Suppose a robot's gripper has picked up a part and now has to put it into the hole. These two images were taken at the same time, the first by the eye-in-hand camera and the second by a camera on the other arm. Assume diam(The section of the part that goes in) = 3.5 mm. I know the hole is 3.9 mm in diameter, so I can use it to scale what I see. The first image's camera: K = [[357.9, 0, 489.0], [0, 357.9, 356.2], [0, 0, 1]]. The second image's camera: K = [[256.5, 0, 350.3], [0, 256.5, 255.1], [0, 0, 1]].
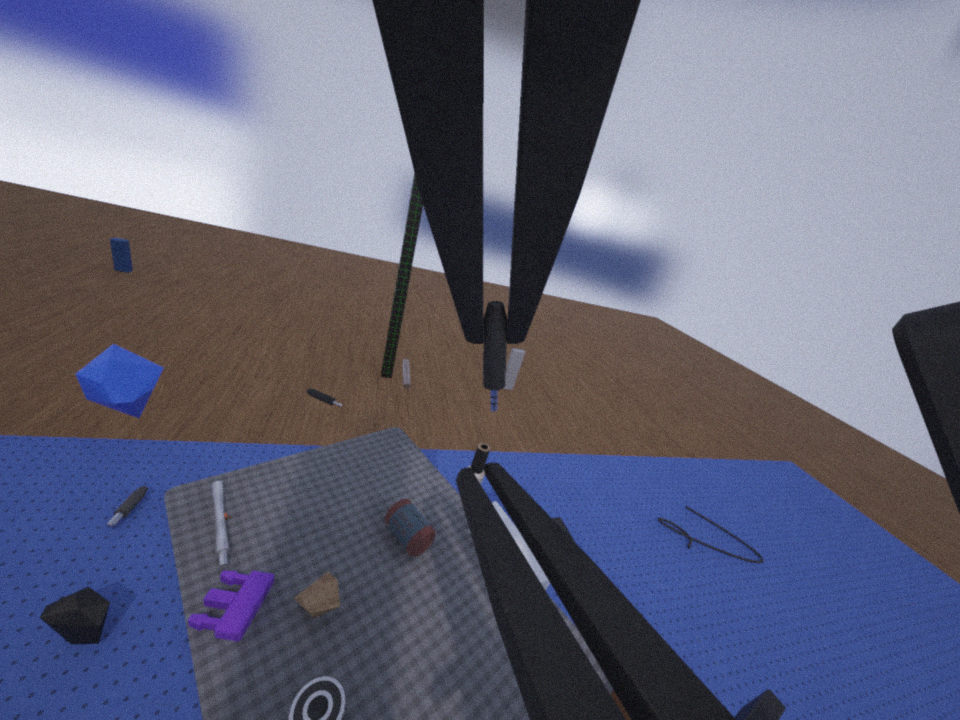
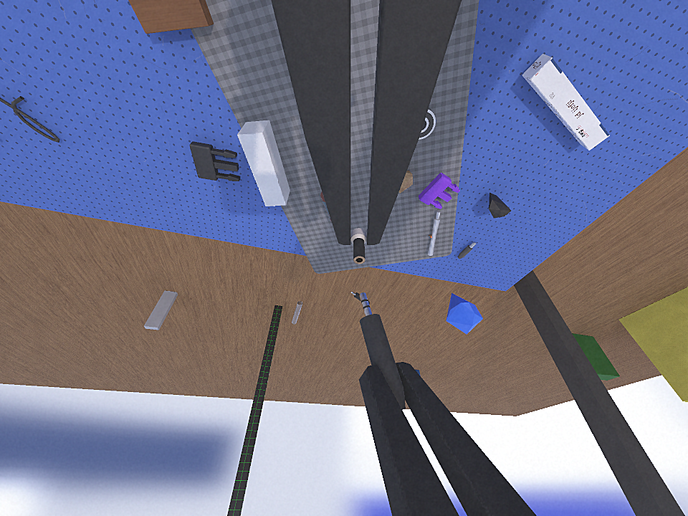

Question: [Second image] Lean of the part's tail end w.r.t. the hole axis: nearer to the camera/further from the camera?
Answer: Further
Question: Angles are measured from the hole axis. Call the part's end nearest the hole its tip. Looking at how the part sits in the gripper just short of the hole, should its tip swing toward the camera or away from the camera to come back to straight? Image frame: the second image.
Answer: Its tip should swing 8° away from the camera.
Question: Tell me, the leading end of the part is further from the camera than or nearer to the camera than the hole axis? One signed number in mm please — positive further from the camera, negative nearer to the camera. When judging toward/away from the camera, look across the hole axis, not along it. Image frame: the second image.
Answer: 1
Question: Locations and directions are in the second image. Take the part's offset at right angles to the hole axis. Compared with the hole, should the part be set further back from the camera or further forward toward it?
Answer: Further forward
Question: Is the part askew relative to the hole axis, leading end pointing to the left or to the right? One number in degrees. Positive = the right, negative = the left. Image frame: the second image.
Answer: -13
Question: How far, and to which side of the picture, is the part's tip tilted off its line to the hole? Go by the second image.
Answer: 13° to the left
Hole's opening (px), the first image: (484, 446)
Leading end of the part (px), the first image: (493, 410)
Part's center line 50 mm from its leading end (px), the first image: (495, 310)
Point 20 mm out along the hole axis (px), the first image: (495, 414)
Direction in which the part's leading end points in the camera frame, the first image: [-0.01, 0.90, 0.43]
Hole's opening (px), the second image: (359, 260)
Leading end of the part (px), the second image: (362, 293)
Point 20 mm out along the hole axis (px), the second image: (360, 288)
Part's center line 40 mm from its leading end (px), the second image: (386, 375)
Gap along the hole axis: 22 mm
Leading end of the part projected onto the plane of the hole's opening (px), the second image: (361, 261)
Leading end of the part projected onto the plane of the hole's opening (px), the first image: (481, 445)
